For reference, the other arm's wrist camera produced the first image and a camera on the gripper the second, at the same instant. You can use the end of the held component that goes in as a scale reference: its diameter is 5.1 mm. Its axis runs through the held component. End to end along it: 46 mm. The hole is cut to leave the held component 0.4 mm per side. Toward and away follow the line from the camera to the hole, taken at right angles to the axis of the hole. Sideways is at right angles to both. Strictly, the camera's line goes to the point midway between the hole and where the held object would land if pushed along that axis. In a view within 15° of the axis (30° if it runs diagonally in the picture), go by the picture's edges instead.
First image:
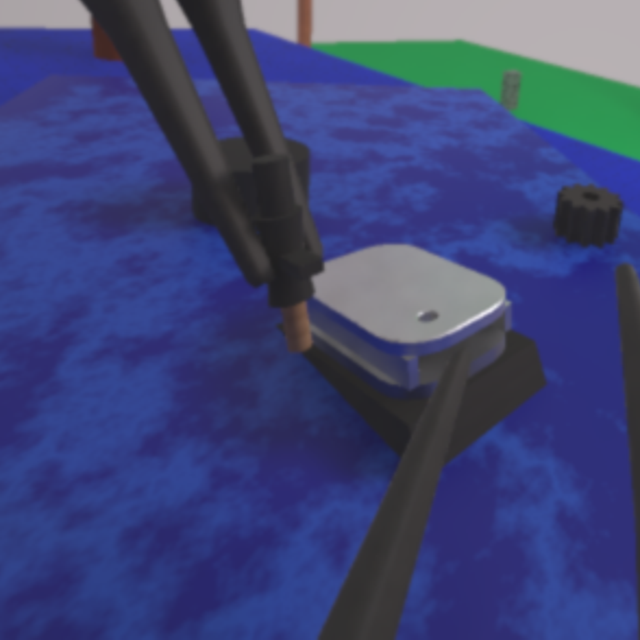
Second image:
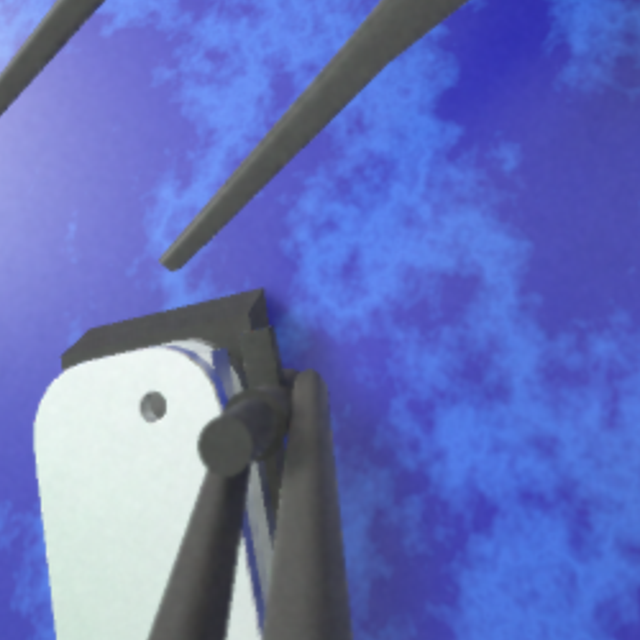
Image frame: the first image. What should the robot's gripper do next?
Tilt the held component's back end 4° right, pivoting on its tip. Shift the held component 30.7 mm right and 16.1 mm farther from the camera. Then push it straight in.
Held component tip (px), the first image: (300, 346)
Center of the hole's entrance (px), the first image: (428, 316)
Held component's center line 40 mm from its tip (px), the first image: (273, 182)
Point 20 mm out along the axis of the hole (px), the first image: (426, 249)
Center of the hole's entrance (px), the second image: (152, 407)
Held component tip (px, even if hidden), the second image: (306, 386)
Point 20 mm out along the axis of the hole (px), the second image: (98, 427)
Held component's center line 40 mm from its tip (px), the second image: (238, 436)
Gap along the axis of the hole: 7.2 mm
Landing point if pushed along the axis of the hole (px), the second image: (317, 380)
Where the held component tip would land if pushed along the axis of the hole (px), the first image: (302, 375)
